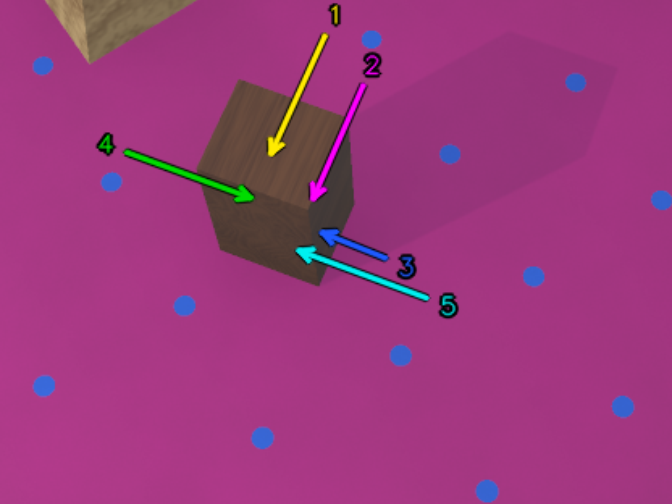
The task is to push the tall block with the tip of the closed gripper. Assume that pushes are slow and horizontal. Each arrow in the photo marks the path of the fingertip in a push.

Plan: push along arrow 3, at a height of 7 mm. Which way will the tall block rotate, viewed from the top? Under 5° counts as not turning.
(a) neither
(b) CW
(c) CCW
a
